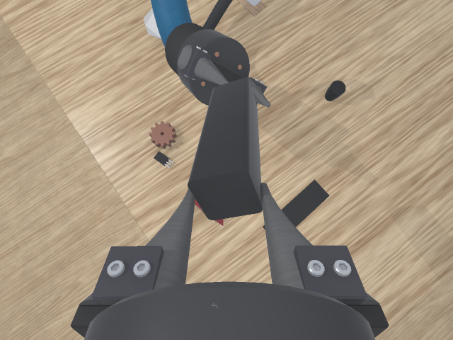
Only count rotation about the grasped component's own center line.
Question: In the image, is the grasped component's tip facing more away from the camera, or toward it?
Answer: away
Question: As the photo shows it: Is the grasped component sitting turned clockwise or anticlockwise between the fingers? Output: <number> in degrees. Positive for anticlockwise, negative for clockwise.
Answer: 19
